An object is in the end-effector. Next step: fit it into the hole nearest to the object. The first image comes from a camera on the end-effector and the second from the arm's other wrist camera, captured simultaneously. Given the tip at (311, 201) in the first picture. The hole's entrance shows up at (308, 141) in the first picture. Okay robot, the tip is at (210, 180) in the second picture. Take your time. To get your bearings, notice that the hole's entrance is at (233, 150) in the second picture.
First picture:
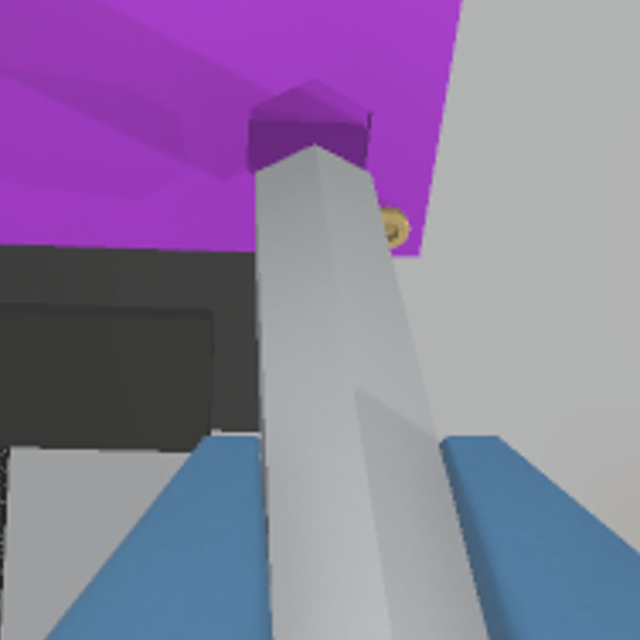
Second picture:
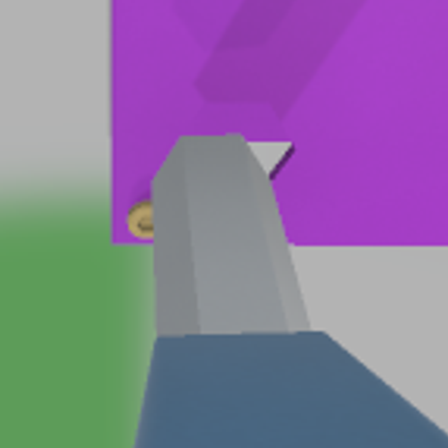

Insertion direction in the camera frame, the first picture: [0.00, -0.44, 0.90]
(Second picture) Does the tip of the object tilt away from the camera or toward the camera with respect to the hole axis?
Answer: Away
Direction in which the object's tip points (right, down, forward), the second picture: [0.03, -0.42, 0.91]
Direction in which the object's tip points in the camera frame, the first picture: [0.03, -0.46, 0.89]
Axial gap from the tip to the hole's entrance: 8.2 mm
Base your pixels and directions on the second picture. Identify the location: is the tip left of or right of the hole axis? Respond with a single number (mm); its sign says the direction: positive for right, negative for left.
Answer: -4.1
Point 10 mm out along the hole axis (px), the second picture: (242, 187)
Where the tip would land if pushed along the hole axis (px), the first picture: (305, 169)
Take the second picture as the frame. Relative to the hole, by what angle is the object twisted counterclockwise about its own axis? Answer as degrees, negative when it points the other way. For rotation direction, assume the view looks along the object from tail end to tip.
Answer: 2
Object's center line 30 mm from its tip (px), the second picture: (233, 328)
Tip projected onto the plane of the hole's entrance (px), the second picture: (204, 150)
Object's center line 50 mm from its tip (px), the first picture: (358, 549)
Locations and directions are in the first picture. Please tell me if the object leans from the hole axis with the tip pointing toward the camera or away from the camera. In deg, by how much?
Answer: Toward, 1°
